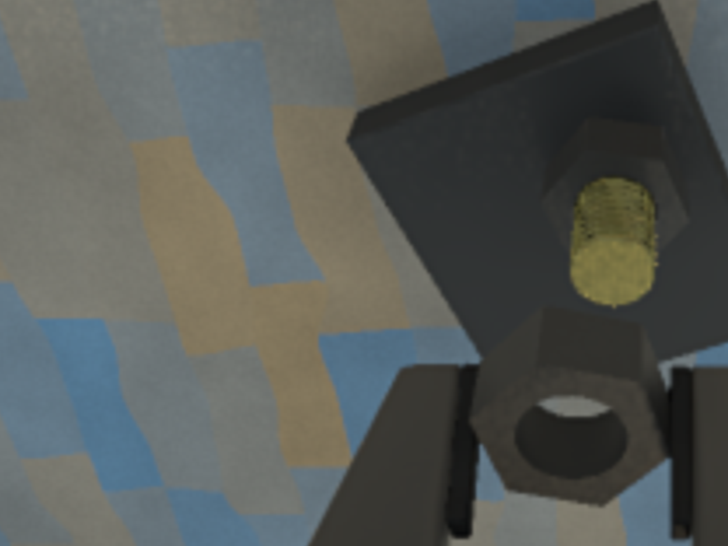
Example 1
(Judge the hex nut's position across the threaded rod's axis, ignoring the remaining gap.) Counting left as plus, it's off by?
3.6 mm
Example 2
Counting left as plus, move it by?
-3.6 mm
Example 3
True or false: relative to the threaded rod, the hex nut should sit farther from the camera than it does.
True
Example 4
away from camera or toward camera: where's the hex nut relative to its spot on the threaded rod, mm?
toward camera, 6.6 mm
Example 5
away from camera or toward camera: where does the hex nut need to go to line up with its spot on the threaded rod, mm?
away from camera, 6.6 mm
